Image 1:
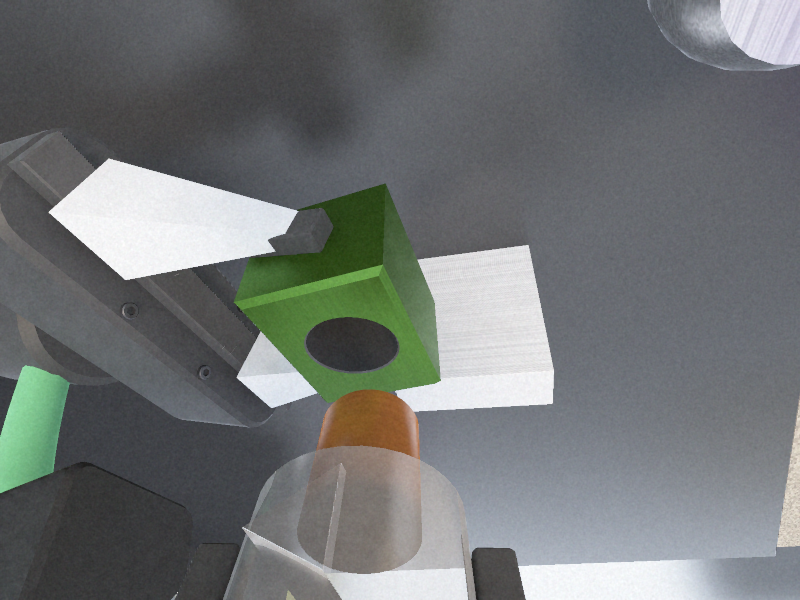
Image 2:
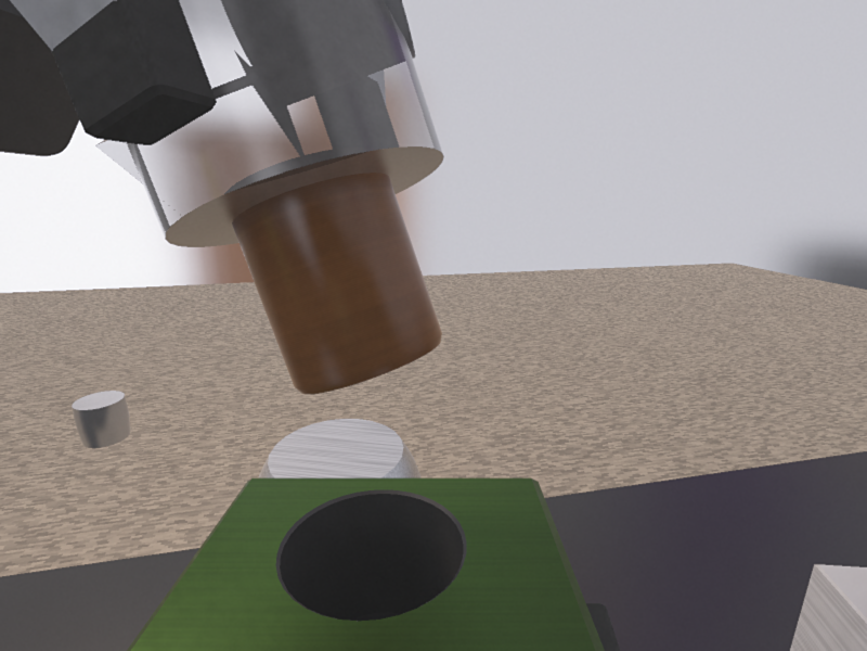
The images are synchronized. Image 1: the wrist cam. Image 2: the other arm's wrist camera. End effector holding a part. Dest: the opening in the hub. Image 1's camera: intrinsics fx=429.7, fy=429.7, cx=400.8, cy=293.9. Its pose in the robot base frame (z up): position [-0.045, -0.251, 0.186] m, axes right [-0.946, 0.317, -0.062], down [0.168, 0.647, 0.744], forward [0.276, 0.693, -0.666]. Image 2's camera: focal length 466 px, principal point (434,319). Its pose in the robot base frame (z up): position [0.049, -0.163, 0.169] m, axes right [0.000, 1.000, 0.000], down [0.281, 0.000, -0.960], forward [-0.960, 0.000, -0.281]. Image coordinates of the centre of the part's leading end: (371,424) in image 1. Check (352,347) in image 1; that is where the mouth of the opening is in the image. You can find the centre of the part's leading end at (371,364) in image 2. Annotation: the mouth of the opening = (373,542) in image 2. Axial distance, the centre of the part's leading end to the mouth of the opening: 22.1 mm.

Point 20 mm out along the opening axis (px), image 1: (345,421)
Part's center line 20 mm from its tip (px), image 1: (362,509)
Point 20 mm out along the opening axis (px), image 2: (369,396)
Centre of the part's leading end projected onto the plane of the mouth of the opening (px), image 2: (376,512)
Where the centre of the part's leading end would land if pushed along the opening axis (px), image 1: (375,341)

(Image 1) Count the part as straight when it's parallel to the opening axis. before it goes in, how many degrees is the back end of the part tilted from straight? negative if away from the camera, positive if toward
+19°

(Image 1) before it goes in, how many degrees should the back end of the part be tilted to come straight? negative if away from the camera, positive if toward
-19°

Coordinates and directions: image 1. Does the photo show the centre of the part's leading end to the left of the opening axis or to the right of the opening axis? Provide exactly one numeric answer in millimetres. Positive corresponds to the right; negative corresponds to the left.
6

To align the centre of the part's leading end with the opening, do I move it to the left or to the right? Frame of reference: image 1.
Left

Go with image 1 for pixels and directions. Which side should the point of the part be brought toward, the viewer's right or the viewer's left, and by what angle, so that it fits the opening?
The viewer's left, 3°

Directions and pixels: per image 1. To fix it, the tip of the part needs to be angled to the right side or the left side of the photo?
It needs to be angled to the left side.

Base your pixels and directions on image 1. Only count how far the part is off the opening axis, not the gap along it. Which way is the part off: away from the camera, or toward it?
toward

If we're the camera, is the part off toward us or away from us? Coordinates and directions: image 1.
toward us

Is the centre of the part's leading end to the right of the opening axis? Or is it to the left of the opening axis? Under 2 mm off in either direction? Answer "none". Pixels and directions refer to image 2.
none
